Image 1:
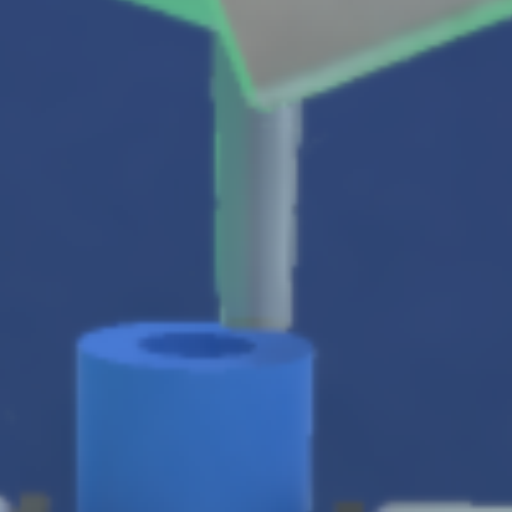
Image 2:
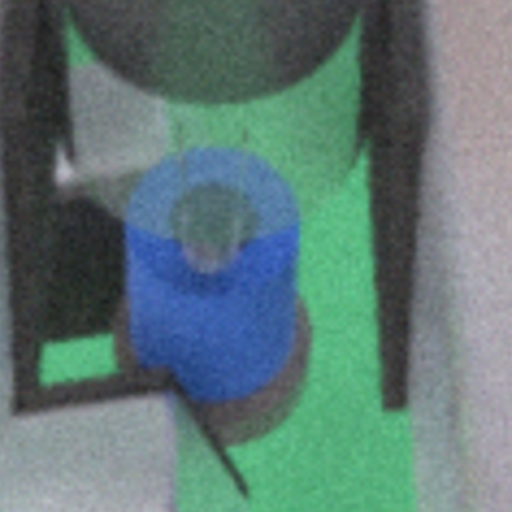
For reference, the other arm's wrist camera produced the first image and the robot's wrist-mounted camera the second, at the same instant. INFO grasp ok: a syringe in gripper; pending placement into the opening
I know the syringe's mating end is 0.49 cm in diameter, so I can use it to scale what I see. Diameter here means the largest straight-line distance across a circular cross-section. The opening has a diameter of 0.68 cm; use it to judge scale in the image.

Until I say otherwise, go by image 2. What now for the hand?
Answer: Move the syringe 3.3 mm away from the viewer. Then slide it straight in.
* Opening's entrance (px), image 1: (195, 345)
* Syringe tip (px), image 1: (255, 324)
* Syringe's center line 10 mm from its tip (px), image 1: (256, 142)
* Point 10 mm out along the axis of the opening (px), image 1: (199, 164)
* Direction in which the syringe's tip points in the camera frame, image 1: [0.00, 0.94, 0.35]
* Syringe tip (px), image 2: (211, 250)
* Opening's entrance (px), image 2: (213, 221)
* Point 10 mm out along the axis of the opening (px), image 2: (213, 152)
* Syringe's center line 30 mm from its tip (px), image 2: (212, 19)
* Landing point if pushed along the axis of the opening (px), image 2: (211, 259)
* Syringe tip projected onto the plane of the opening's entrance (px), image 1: (254, 347)
